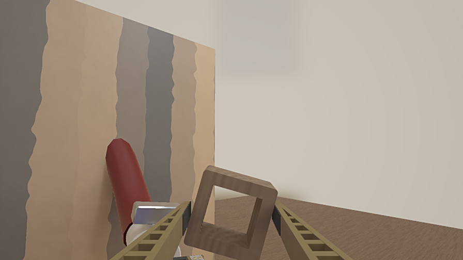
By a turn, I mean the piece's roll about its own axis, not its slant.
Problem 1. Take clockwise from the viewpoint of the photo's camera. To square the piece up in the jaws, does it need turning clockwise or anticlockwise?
anticlockwise
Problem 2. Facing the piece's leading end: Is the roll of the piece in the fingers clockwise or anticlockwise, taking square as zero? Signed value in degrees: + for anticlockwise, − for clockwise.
16
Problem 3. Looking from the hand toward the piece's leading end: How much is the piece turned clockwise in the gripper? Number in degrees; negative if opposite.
16
